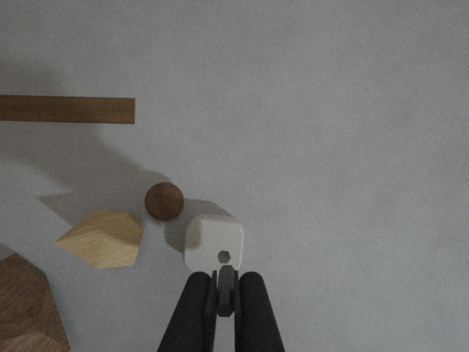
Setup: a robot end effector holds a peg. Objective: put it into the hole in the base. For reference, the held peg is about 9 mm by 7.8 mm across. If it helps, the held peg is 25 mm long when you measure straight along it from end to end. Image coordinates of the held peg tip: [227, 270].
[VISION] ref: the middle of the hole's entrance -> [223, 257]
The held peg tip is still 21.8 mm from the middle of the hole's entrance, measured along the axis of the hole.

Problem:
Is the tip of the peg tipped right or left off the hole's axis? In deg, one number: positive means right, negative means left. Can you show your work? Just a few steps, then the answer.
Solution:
Tip at [227, 270]
20 mm back along its center line: [224, 301]
If it were straight, that would be at [226, 287]
The difference has a component of 0.6 px left
At about 2.13 px/mm, that's 0.6 / 2.13 = 0.3 mm
Its rear end leans asin(0.3 / 20) = 1° that way, so its tip points right
Answer: 1

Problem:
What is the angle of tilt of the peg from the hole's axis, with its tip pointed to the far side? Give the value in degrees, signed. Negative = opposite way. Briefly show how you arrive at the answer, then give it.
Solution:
If it were straight, the peg would be seen about 21° from end-on
It's seen about 42° from end-on
Its rear end leans 42 - 21 = 21° to the far side, so its tip points to the near side
Answer: -21

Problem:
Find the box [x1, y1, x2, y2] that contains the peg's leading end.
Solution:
[219, 264, 235, 276]

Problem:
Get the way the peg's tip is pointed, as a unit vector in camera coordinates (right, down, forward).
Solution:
[0.04, -0.35, 0.93]

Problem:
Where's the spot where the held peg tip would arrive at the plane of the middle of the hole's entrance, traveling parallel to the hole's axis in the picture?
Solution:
[228, 257]
